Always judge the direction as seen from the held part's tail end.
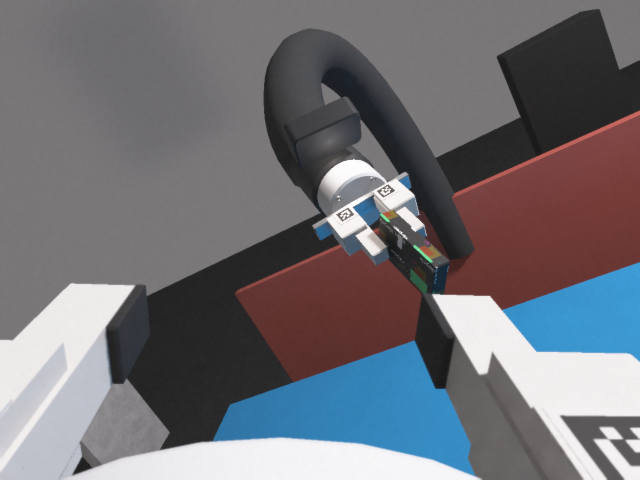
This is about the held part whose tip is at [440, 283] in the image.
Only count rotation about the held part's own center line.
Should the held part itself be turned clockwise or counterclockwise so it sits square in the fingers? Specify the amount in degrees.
Clockwise, 16 degrees
